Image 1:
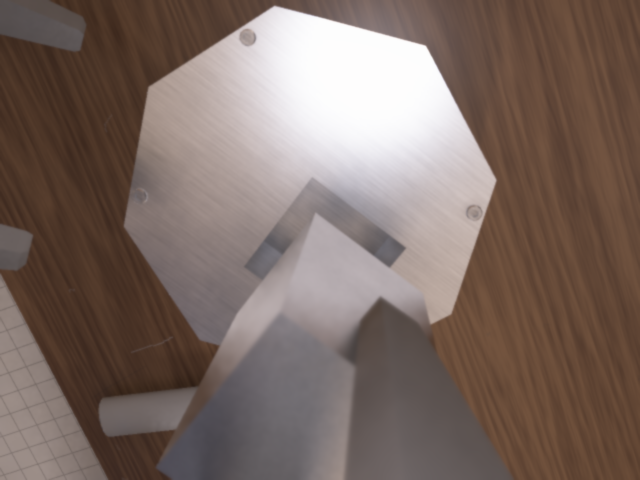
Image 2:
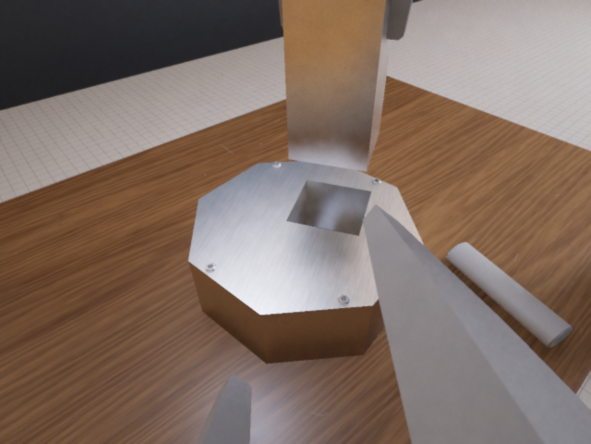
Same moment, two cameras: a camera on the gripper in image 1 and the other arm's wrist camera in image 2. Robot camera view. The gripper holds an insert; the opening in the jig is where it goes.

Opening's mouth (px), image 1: [324, 257]
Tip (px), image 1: [328, 303]
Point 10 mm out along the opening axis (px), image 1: [322, 265]
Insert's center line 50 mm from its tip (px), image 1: [316, 376]
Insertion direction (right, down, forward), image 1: [0.07, -0.27, 0.96]
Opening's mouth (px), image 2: [330, 205]
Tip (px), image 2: [336, 145]
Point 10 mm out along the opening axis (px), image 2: [331, 192]
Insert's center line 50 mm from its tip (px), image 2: [340, 51]
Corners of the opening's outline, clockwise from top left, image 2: [307, 179], [371, 191], [358, 235], [286, 221]
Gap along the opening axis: 38.7 mm
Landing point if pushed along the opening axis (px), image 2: [332, 200]
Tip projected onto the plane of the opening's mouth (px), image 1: [335, 265]
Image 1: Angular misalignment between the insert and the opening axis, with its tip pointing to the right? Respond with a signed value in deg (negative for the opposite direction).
0
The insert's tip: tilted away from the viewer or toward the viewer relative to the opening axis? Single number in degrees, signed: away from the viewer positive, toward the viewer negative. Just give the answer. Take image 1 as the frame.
+1
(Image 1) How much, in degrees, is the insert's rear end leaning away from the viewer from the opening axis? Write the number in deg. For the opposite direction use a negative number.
-1
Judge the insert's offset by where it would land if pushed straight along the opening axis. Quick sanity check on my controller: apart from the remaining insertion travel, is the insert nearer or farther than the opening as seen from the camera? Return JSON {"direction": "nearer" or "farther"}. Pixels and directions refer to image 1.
{"direction": "farther"}
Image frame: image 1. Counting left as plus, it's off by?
-4.6 mm
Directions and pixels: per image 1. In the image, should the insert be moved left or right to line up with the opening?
Left
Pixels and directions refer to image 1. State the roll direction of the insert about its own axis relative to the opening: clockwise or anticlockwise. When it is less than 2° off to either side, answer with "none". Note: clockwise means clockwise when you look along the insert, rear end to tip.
none
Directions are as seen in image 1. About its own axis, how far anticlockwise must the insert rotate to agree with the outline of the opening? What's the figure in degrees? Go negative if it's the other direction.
0
